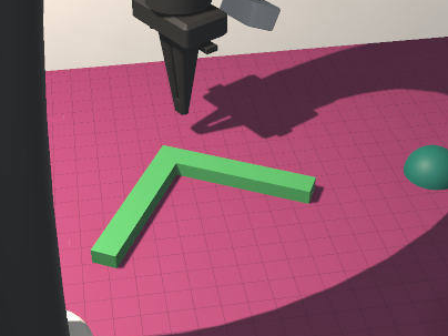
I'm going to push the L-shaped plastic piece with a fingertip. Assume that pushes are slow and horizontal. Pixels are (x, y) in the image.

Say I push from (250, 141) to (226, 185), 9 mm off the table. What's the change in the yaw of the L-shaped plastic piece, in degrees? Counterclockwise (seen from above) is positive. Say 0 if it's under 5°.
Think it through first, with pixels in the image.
In the image, it goes mostly down.
The center of mass is at (189, 190).
The push's line passes right of the center of mass.
Pushing down, right of the center of mass, turns it clockwise.
Answer: -15
